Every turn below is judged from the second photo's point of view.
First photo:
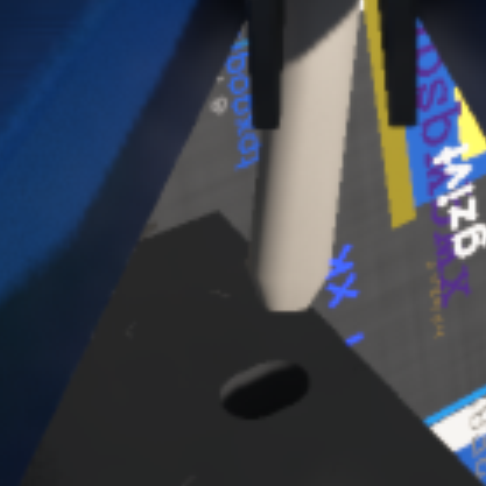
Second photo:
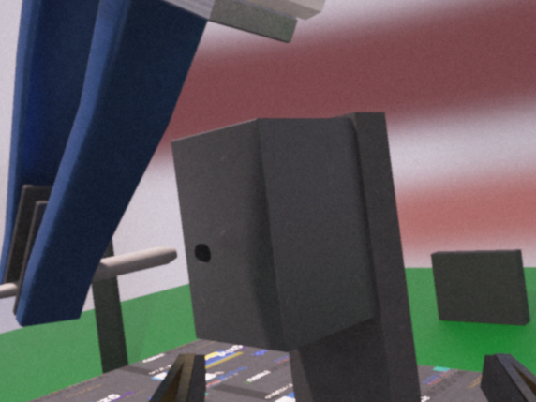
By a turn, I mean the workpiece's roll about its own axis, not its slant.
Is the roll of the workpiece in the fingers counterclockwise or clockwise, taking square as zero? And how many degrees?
Counterclockwise, 25°
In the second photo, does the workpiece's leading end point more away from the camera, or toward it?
Away
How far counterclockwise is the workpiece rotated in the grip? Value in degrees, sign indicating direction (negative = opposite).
+25
